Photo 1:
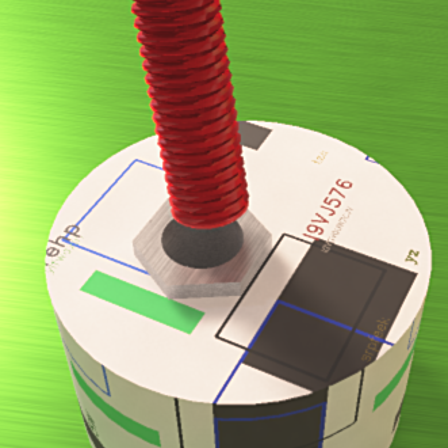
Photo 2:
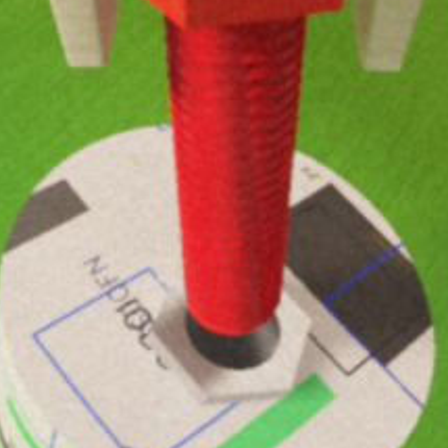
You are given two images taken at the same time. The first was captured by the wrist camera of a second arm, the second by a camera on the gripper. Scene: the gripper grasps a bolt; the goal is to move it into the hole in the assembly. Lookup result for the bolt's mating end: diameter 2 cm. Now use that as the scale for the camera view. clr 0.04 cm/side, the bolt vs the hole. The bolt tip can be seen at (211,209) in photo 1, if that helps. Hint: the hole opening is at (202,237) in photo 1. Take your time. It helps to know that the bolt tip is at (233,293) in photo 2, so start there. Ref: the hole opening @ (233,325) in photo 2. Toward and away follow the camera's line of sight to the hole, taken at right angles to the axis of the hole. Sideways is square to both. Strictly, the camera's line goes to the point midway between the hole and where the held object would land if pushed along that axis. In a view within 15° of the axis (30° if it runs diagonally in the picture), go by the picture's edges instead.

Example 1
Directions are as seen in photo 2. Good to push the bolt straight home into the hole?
No. Swing the bolt's top 13 degrees right and 7 degrees farther from the camera, pivoting on its tip. Shift the bolt 3.1 mm right and 2.2 mm closer to the camera. Then guide it straight in.

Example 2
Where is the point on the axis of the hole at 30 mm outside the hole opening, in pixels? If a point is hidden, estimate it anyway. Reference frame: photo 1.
(196,147)

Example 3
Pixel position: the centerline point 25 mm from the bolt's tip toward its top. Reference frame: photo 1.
(195,117)

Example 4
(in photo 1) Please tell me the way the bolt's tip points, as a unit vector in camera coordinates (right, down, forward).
[0.09, 0.83, 0.56]

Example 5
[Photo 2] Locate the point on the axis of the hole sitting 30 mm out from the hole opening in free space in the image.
(276,247)

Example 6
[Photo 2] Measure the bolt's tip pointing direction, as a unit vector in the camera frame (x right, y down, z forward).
[-0.06, 0.68, 0.73]

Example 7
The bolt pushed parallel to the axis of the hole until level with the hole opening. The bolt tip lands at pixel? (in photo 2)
(224,311)

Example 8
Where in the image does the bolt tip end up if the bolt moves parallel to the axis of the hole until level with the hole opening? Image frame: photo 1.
(212,229)
